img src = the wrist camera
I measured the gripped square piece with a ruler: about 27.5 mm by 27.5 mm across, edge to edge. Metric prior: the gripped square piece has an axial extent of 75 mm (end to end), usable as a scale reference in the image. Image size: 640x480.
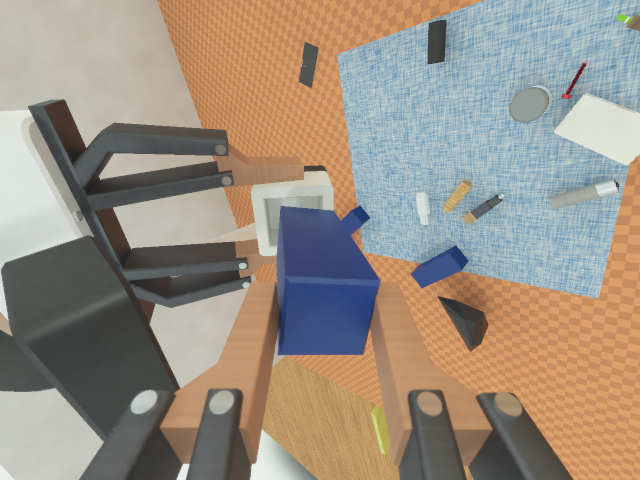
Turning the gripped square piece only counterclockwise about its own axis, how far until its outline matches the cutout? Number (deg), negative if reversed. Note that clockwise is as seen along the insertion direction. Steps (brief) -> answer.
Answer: Across its tip, its midline runs from (280, 230) to (327, 234)
Matched to the cutout, that would run from (280, 234) to (327, 230)
So it's rolled about 9° clockwise
Answer: 9
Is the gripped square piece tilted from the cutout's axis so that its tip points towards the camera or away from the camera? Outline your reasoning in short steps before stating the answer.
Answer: If it were straight, the gripped square piece would be seen about 32° from end-on
It's seen about 21° from end-on
Its tail end leans 32 - 21 = 11° towards the camera, so its tip points away from the camera
Answer: away
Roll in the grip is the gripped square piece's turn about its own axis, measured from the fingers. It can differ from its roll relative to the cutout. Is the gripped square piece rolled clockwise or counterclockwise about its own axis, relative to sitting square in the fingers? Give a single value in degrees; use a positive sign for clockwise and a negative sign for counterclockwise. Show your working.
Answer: Across its tip, its midline runs from (280, 230) to (327, 234)
Square in the fingers, that would run from (280, 233) to (327, 231)
So it's rolled about 7° clockwise
Answer: 7
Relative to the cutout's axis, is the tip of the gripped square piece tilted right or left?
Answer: left
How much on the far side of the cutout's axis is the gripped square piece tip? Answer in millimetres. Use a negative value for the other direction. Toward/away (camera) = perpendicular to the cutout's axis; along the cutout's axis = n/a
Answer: 2.0
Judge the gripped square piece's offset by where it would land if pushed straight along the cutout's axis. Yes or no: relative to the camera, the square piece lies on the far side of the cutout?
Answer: Yes
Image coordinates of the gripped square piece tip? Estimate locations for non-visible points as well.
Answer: (304, 232)
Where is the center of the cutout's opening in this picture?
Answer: (294, 222)
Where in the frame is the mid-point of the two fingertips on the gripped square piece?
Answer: (324, 300)
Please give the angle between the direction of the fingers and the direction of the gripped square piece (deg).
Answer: 14
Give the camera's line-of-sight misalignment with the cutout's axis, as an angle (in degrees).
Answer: 30
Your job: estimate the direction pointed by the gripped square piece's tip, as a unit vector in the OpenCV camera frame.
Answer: [-0.14, -0.37, 0.92]
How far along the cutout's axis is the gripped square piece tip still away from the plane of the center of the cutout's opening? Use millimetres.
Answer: 8.1 mm
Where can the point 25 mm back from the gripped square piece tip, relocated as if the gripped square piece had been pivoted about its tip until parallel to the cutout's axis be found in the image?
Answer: (308, 261)
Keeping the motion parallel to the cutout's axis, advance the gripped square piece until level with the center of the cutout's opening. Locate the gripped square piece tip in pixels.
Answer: (303, 224)
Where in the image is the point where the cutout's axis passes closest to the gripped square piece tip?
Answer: (295, 230)
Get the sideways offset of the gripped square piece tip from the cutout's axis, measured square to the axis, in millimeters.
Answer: 5.1
